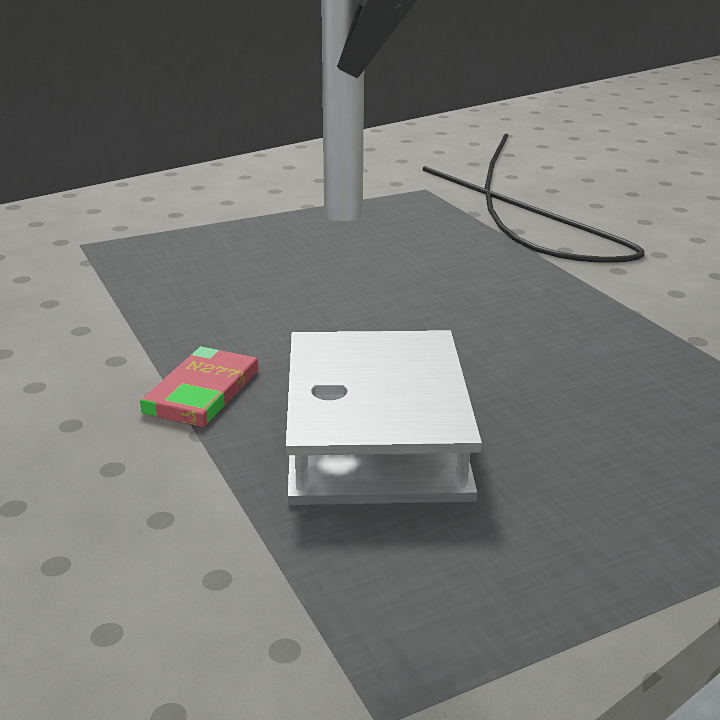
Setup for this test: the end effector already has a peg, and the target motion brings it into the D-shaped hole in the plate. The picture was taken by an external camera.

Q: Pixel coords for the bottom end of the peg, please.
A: [343, 214]
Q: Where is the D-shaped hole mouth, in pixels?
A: [329, 390]
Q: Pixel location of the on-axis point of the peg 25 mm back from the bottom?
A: [343, 144]
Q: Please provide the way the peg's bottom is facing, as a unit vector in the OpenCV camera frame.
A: [-0.01, 0.87, 0.49]
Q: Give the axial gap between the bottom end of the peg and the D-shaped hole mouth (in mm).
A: 83.3
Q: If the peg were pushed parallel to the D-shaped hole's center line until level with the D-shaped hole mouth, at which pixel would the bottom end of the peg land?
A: [343, 413]
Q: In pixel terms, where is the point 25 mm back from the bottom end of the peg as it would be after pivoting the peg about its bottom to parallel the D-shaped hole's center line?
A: [343, 144]
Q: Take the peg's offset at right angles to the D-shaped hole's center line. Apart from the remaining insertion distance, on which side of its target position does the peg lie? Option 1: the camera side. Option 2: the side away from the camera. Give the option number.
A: 1
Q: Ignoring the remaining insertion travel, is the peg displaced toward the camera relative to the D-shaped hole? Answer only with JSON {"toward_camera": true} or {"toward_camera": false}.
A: {"toward_camera": true}
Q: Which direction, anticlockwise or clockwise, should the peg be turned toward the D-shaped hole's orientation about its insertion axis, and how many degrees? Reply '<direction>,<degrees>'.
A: clockwise,9
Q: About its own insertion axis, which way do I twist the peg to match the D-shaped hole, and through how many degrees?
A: Clockwise, through 9 degrees.
